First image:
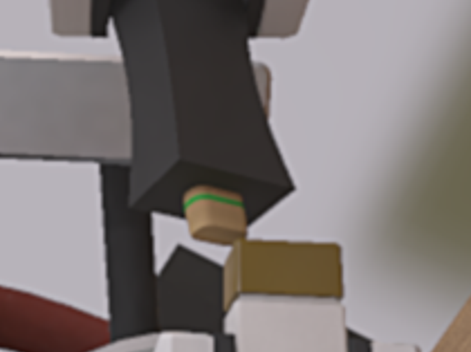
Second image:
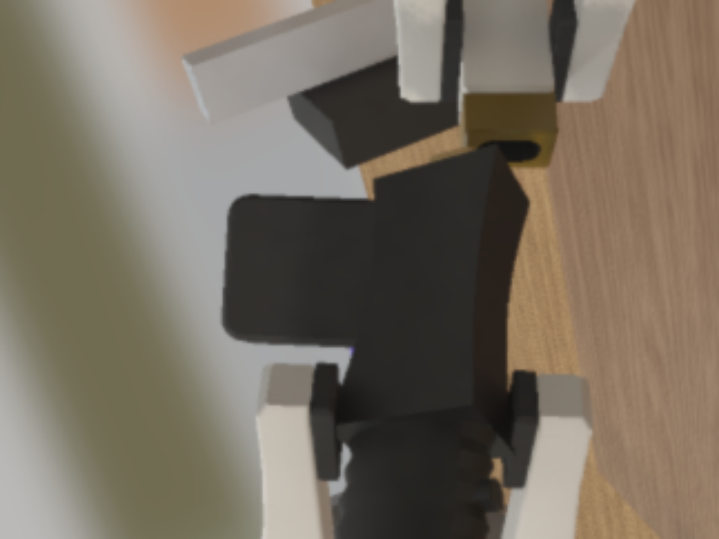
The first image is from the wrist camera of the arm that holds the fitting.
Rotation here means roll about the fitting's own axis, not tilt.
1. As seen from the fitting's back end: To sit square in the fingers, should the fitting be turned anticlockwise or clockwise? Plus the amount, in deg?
Clockwise, 28.0°
